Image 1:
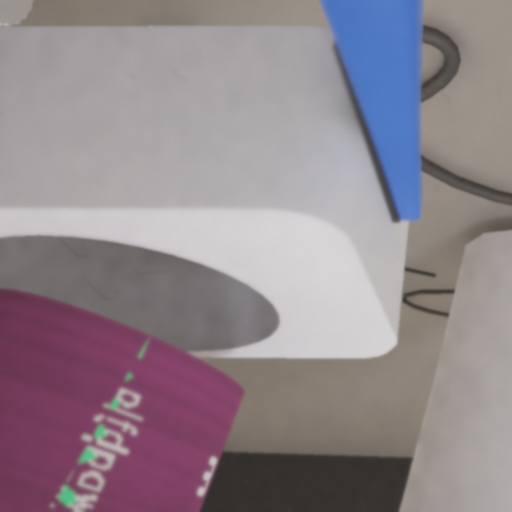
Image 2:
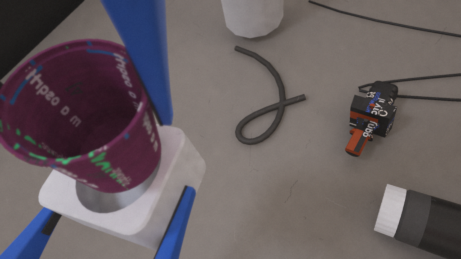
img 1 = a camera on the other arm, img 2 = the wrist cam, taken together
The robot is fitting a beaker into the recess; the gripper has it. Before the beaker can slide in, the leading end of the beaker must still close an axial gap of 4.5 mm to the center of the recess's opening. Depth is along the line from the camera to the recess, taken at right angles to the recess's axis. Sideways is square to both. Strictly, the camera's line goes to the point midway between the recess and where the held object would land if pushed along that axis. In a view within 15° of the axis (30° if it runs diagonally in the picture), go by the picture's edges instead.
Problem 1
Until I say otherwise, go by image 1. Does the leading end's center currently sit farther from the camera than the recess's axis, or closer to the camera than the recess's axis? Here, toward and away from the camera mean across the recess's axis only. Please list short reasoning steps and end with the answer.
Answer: Image 1: leading end at (125, 348), recess at (129, 303)
Image 2: leading end at (119, 152), recess at (117, 167)
Let g be the gap along the axis, d the offset away from image 1's camera, and s the offset to the right in image 1
s ≈ 1.1 mm
In image 1 it looks 5.8 mm out along the axis: 0.94 g + 0.33 d = 5.8
In image 2 it looks -4.7 mm across the axis (down is positive): -0.97 d - 0.23 s = -4.7
Solving: g = 4.6 mm, d = 4.6 mm
So: Farther
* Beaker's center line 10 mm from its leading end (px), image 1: (82, 421)
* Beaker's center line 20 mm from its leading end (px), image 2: (100, 128)
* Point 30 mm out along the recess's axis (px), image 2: (66, 125)
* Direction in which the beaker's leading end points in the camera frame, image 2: [0.01, 0.48, 0.88]
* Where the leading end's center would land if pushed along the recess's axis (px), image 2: (125, 158)
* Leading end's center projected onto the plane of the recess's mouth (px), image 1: (135, 316)
